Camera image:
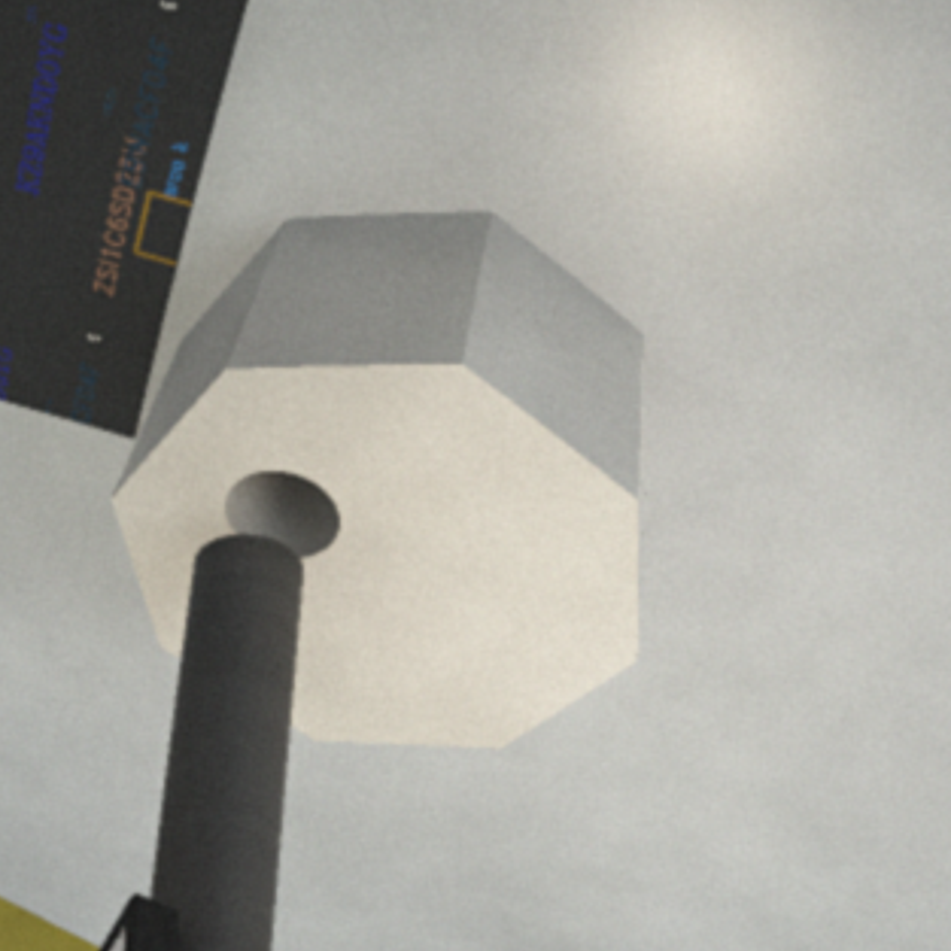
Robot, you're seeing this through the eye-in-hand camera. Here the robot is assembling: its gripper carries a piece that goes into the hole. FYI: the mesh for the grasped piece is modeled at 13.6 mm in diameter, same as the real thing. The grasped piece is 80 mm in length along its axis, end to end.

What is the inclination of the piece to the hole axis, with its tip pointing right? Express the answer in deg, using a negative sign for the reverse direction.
-9

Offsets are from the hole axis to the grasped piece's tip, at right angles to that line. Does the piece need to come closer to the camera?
Yes.

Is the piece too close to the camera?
No.

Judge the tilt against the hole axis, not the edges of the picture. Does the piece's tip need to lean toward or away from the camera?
It needs to lean away from the camera.

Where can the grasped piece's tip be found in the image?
[248, 568]

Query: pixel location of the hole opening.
[282, 515]

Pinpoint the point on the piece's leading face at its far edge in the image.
[238, 599]

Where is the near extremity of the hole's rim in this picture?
[295, 473]

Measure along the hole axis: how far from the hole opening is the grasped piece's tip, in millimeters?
4.7 mm

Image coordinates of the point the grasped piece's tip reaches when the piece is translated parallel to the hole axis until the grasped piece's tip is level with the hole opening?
[256, 543]

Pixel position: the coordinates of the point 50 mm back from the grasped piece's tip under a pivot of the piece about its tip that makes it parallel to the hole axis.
[146, 903]

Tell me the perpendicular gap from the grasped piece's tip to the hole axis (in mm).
6.1 mm
